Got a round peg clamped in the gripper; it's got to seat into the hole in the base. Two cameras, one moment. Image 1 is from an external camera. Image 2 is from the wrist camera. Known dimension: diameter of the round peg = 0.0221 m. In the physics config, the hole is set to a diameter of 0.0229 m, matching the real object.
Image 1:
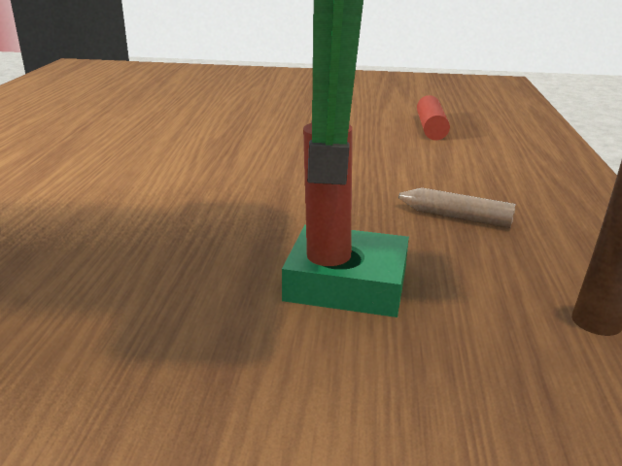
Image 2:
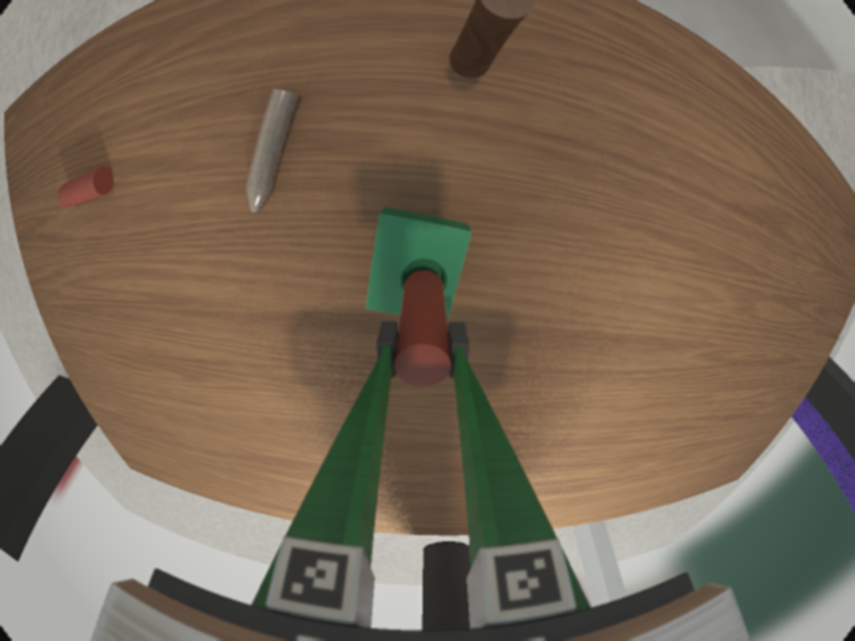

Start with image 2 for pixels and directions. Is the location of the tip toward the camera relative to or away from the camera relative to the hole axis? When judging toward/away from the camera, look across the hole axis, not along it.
Away
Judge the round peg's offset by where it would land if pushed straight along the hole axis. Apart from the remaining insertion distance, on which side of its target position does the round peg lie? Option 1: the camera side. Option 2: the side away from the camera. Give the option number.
2
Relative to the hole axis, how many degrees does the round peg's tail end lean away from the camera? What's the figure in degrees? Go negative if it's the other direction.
2.1
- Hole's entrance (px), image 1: (338, 256)
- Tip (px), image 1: (328, 254)
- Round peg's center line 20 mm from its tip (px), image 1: (328, 219)
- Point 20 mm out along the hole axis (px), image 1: (340, 220)
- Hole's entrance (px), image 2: (423, 280)
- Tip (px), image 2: (423, 288)
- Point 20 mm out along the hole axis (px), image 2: (423, 296)
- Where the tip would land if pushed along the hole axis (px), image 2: (423, 288)
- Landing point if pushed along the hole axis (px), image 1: (328, 255)
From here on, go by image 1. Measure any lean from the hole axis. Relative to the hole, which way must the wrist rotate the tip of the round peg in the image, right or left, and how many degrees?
Left, 2.1 degrees
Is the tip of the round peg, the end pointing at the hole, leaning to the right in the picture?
Yes
